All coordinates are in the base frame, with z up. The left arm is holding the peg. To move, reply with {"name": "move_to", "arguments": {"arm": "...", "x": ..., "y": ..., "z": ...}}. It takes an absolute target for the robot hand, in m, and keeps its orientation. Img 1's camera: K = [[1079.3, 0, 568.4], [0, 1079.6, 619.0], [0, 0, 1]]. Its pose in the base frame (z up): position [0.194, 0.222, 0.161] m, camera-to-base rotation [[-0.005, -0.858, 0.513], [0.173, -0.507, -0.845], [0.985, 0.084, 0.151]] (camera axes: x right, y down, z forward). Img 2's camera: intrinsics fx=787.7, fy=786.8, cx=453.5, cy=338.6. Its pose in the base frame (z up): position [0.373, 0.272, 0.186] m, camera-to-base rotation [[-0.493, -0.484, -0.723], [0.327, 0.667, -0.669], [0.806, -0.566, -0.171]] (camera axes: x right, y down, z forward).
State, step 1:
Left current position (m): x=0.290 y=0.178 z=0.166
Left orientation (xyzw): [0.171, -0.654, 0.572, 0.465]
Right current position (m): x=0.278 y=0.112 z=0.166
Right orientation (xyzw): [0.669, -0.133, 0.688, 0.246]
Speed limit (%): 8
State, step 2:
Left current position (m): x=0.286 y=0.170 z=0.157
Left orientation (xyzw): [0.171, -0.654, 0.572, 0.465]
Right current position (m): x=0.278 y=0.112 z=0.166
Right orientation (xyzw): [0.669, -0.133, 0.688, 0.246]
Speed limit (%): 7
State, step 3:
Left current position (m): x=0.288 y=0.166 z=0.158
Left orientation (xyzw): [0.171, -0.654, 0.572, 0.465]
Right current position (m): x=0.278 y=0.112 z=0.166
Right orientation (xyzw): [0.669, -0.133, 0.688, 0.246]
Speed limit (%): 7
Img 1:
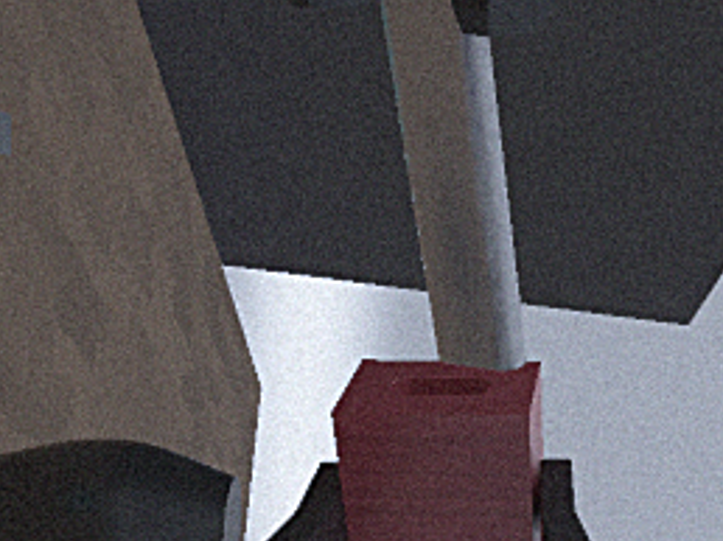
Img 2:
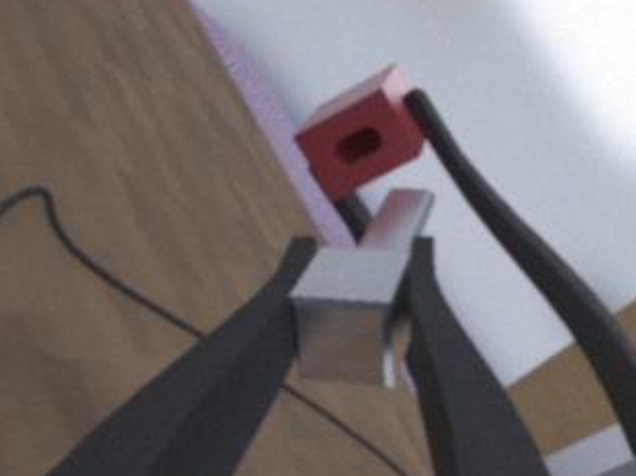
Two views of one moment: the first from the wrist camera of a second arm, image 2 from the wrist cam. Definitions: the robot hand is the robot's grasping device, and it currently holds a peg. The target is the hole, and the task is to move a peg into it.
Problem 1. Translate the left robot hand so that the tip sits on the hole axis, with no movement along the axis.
{"name": "move_to", "arguments": {"arm": "left", "x": 0.300, "y": 0.159, "z": 0.153}}

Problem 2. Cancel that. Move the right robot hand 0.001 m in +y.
{"name": "move_to", "arguments": {"arm": "right", "x": 0.278, "y": 0.113, "z": 0.166}}
